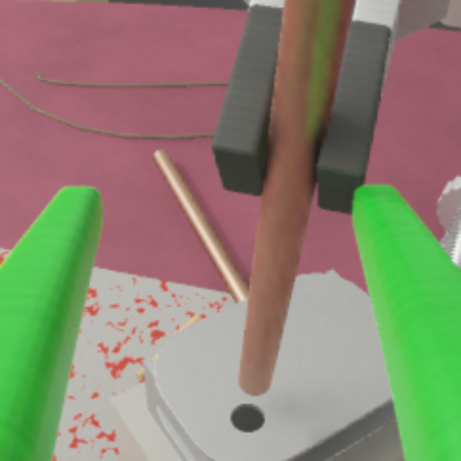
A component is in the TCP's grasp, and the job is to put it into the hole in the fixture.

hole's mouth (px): x=247, y=417
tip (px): x=254, y=380
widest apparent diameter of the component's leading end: 34 px
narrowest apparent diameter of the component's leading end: 31 px
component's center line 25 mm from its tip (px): x=261, y=344
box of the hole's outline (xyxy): [230, 403, 265, 432]
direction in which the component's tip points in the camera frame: [-0.03, 0.54, 0.84]
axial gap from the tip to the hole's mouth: 14 mm
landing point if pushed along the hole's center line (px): x=252, y=407
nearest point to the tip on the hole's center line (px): x=249, y=390
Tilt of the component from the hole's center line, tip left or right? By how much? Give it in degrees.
2.0° left
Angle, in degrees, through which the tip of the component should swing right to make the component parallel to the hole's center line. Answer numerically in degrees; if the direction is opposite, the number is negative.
+2.0
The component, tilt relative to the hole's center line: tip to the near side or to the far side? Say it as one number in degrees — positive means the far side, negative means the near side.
+13.2
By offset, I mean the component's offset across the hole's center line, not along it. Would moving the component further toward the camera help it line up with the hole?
Yes
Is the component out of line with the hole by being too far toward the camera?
No
